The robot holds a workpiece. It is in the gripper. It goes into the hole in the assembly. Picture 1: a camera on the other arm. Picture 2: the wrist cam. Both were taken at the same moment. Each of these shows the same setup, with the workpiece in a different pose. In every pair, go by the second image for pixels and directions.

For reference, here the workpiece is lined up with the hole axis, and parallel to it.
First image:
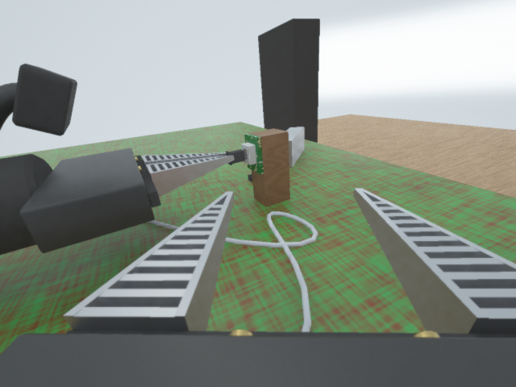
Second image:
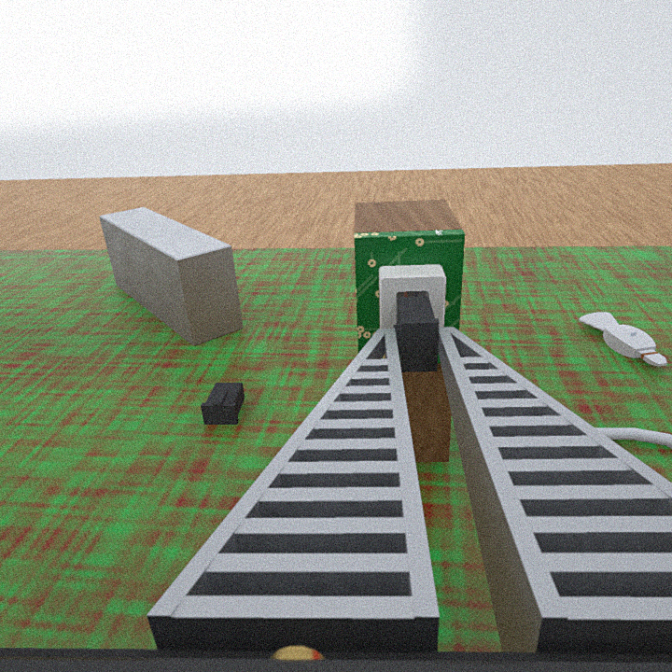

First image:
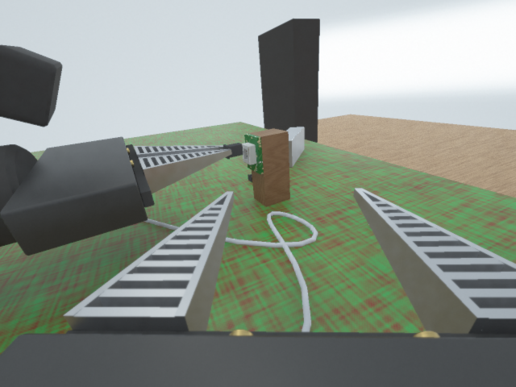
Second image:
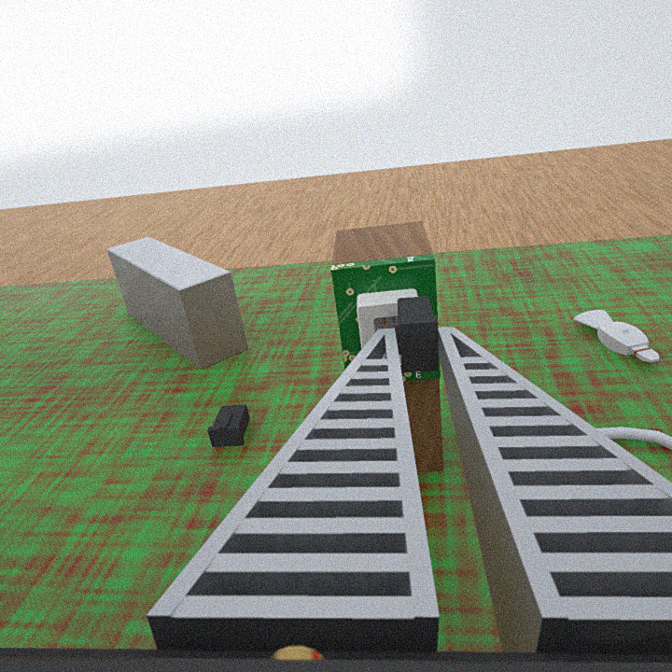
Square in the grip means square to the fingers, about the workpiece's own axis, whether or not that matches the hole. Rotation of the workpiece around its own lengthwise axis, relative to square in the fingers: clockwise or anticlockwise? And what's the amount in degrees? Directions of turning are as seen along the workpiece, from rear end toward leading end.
Anticlockwise, 2.1 degrees
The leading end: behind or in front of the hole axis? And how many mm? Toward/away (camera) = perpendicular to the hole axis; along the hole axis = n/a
In front, 7.8 mm
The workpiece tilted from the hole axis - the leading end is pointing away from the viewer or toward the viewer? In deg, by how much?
Away, 0.1 degrees
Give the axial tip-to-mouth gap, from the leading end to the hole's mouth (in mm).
6.7 mm

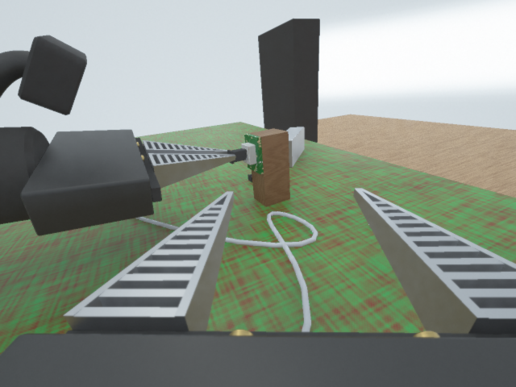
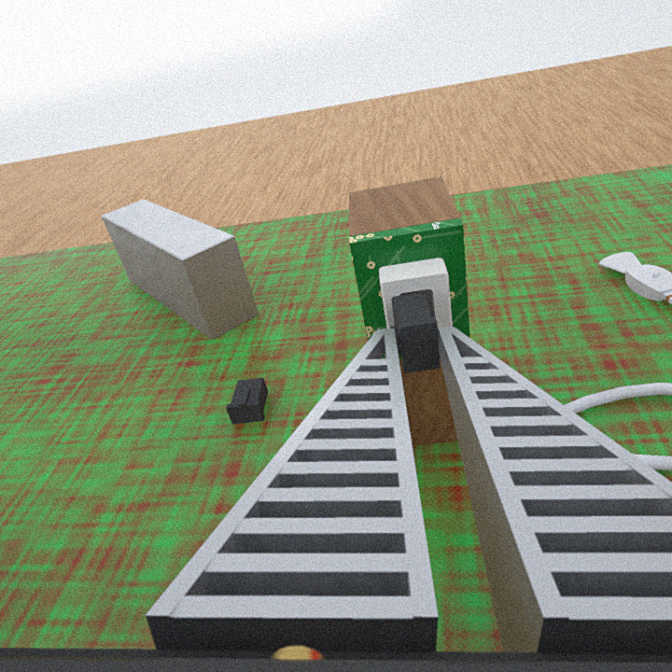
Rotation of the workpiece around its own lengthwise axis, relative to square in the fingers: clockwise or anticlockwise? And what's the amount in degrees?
Anticlockwise, 5.5 degrees
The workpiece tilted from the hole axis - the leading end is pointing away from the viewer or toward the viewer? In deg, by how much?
Away, 1.6 degrees
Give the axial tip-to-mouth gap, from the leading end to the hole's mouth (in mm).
0.6 mm

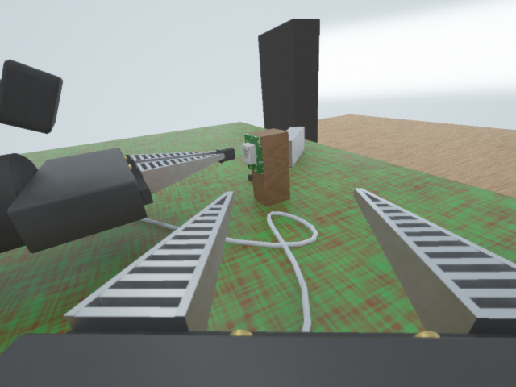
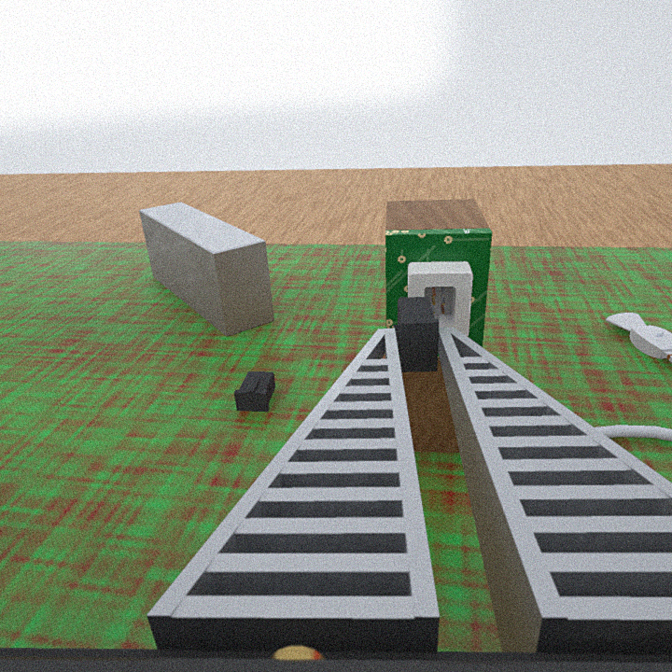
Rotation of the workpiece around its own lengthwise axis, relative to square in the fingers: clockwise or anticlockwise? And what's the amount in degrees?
0.0 degrees
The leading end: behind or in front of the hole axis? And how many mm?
In front, 2.7 mm
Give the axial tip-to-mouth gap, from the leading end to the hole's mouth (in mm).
9.7 mm
